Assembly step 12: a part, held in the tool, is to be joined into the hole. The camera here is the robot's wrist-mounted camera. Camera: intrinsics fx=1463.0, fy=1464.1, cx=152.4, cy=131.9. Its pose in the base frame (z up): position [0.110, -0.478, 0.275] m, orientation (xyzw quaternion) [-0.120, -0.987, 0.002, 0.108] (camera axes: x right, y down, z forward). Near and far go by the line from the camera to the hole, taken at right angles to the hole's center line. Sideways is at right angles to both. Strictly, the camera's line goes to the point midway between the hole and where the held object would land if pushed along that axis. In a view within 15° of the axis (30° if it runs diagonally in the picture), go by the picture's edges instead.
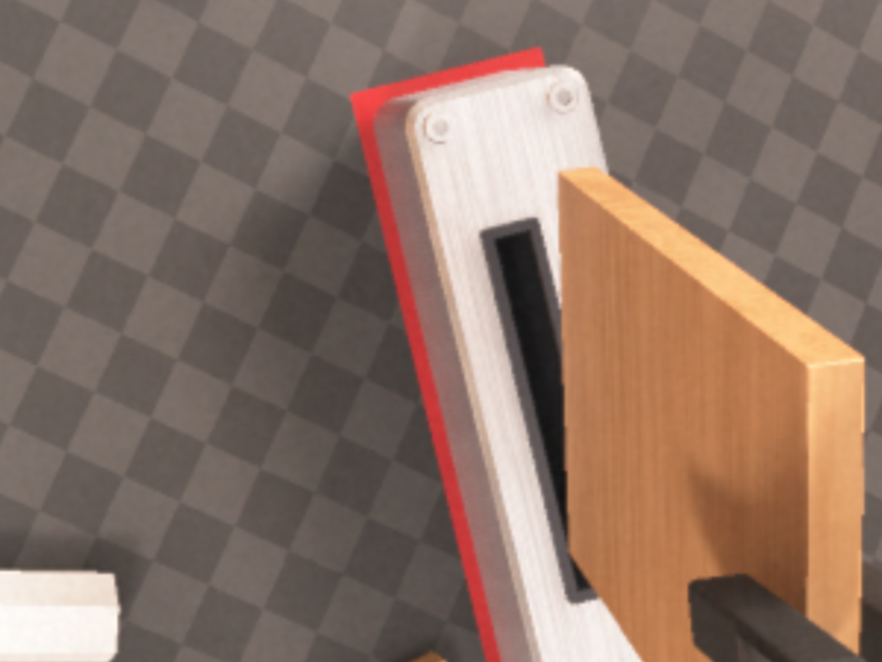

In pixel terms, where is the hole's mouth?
(554, 411)

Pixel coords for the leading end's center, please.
(581, 365)

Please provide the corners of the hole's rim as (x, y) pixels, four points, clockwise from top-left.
(494, 239), (529, 231), (613, 583), (579, 591)

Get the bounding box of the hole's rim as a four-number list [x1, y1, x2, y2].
[494, 231, 613, 591]

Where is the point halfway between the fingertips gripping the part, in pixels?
(780, 603)

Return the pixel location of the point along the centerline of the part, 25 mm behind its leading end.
(643, 434)

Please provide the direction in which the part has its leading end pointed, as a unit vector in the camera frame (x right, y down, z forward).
[-0.06, -0.23, 0.97]

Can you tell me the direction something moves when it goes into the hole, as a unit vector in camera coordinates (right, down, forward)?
[-0.03, -0.02, 1.00]

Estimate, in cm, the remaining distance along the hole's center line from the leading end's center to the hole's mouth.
3.0 cm

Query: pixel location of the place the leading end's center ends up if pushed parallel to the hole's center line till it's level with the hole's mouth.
(527, 335)

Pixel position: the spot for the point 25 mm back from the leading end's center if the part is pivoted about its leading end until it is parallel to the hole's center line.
(639, 396)

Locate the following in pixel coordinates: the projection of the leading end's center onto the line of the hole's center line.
(612, 451)

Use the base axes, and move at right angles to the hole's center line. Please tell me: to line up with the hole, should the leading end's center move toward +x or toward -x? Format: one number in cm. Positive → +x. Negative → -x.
-0.2

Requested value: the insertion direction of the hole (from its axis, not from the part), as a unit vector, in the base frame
[-0.19, 0.00, -0.98]

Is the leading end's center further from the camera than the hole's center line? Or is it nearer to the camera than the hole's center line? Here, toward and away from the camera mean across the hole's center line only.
nearer

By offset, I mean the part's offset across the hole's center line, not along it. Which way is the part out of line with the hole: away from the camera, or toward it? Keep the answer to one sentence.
It is out of line toward the camera.

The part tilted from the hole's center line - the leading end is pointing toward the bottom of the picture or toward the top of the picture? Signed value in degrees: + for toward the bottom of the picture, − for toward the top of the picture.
-9

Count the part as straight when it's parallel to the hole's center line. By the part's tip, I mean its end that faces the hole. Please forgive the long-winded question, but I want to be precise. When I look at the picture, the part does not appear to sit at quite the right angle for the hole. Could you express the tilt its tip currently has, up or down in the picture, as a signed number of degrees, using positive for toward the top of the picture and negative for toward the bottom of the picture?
+9°

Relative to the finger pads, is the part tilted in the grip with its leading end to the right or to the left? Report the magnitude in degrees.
1° left

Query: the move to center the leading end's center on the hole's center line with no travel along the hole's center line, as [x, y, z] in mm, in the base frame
[-1.5, 14.3, 0.3]

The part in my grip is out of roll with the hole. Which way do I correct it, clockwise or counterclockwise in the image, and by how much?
Counterclockwise, by 8°.

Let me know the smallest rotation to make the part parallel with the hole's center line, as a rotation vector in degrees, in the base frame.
[12, -1, -2]

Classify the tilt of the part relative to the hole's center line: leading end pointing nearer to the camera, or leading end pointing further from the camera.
nearer
